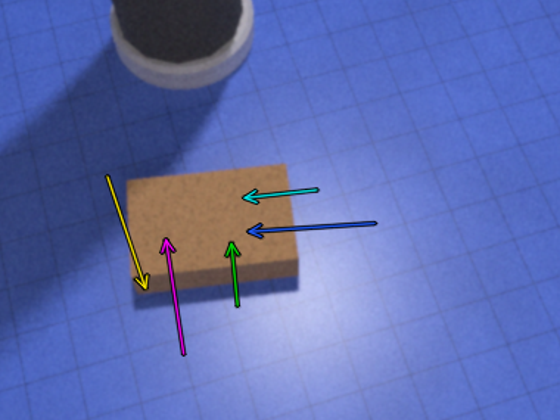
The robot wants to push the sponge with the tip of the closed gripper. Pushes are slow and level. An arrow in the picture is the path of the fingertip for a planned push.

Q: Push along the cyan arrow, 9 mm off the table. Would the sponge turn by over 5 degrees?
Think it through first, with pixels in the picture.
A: The push goes from [316, 190] to [244, 197].
In the picture, it goes mostly left.
The center of mass is at [212, 228].
The push's line passes above the center of mass.
Pushing left, above the center of mass, turns it counterclockwise.
Answer: Yes.
